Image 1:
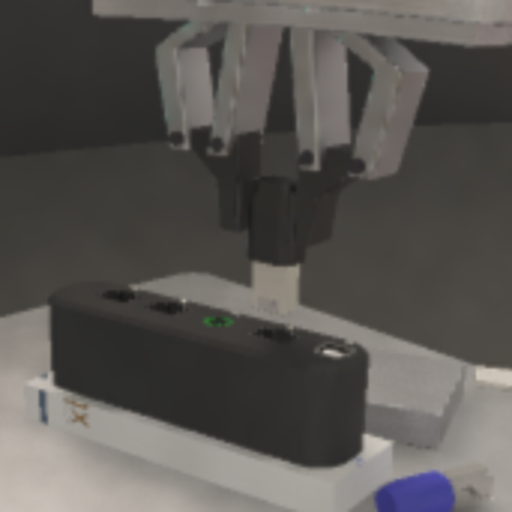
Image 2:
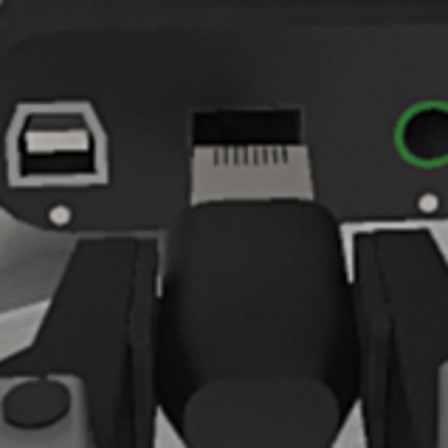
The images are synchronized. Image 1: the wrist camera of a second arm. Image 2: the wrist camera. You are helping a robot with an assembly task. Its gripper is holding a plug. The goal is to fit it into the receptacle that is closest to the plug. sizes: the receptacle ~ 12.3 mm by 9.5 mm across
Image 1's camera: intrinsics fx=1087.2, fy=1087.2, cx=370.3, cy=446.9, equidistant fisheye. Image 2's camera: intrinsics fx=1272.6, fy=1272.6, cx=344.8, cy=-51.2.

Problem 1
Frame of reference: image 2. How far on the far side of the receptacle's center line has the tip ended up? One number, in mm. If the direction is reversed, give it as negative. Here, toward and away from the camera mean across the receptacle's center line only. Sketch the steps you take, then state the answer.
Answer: Image 2: tip at [250, 174], receptacle at [246, 139]
Image 1: tip at [274, 309], receptacle at [274, 335]
Let g be the gap along the axis, d the offset away from image 2's camera, and s the offset to the right in image 2
s ≈ 0.2 mm
In image 2 it looks 3.6 mm out along the axis: 0.46 g + 0.89 d = 3.6
In image 1 it looks 7.8 mm out along the axis: 0.94 g + 0.28 d + 0.17 s = 7.8
Solving: g = 8.3 mm, d = -0.3 mm
So: -0.3

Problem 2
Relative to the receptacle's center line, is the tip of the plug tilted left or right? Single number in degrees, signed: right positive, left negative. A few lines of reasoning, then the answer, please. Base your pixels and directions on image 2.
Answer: Tip at [250, 174]
30 mm back along its center line: [258, 353]
If it were straight, that would be at [260, 352]
The difference has a component of 2.3 px left
At about 12.14 px/mm, that's 2.3 / 12.14 = 0.2 mm
Its tail end leans asin(0.2 / 30) = 0° that way
So: 0

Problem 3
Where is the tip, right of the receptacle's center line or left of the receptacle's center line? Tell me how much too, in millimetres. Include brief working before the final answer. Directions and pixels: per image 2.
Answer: Tip at [250, 174], receptacle at [246, 139]
Gap along the axis ≈ 8.2 mm
Pushed straight in, it lands at [248, 137]
Its miss has a component of 1.8 px right
Scale that way ≈ 9.05 px/mm
Offset = 1.8 / 9.05 = 0.2 mm
So: Right, 0.2 mm

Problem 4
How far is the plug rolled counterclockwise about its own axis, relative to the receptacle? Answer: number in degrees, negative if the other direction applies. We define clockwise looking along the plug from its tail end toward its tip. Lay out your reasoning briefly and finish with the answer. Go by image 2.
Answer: Across its tip, its midline runs from [194, 175] to [305, 172]
Matched to the receptacle, that would run from [194, 175] to [305, 172]
So it's rolled about 0°
So: 0
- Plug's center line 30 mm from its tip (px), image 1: [278, 209]
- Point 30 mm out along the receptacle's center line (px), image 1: [277, 237]
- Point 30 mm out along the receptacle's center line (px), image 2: [255, 296]
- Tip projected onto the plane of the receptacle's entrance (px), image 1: [273, 335]
